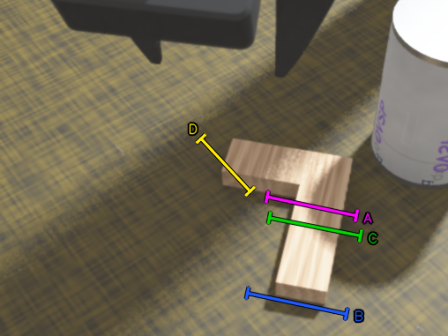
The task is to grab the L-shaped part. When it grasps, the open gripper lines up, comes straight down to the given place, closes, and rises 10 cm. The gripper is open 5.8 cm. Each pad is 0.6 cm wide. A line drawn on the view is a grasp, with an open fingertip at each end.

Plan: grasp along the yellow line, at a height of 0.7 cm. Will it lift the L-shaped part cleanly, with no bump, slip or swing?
No
